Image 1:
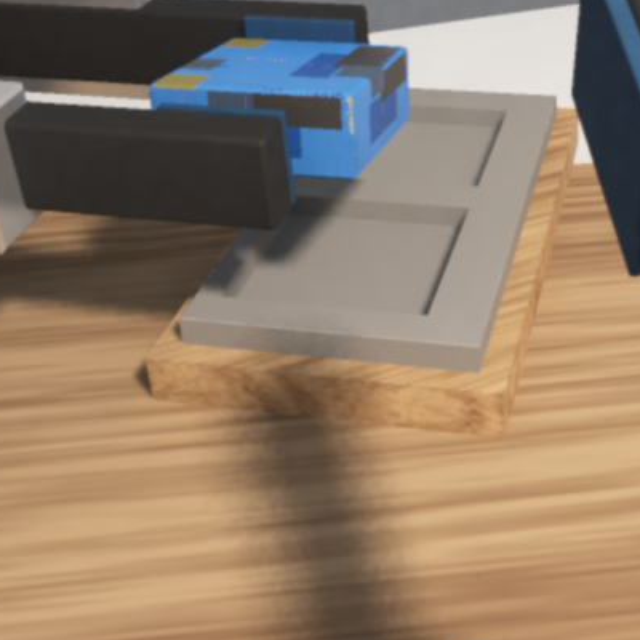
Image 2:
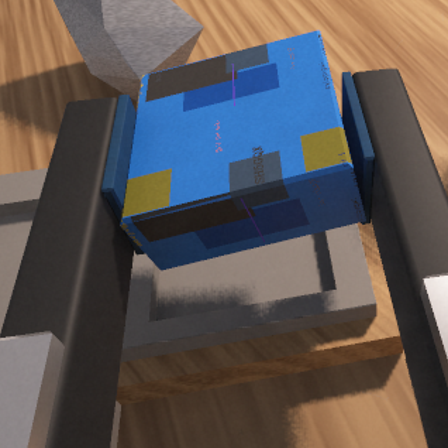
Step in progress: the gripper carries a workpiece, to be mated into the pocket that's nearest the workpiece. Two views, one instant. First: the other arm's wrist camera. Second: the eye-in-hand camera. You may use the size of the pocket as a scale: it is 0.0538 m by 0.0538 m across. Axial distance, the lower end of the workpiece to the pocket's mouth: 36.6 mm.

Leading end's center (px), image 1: [291, 143]
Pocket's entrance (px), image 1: [352, 249]
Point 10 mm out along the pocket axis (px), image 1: [349, 217]
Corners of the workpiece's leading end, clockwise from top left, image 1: [162, 167], [239, 112], [405, 121], [353, 180]
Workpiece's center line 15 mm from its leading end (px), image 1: [287, 84]
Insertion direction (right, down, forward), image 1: [0.03, 0.88, 0.48]
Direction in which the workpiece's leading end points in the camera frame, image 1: [0.00, 0.94, 0.35]
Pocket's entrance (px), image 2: [240, 229]
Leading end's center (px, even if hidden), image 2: [257, 170]
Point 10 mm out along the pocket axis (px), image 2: [234, 210]
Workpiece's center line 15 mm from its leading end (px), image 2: [238, 129]
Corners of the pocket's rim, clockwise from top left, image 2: [159, 180], [311, 157], [336, 289], [148, 322]
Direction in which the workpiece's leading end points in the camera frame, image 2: [0.18, 0.62, 0.76]
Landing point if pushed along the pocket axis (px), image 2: [276, 249]
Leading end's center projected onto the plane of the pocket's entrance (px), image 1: [305, 268]
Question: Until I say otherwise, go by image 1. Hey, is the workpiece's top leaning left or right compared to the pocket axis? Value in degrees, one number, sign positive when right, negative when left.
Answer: 3
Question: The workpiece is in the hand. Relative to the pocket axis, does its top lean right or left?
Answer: Right
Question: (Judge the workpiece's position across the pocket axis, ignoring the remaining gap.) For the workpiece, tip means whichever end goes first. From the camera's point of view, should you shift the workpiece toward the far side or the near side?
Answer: The far side
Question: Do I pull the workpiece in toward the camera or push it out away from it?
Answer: Push it out away from the camera, 6.8 mm.
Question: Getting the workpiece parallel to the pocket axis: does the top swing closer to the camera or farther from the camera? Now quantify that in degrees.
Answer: 8° closer
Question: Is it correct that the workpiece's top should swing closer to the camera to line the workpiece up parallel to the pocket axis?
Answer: Yes
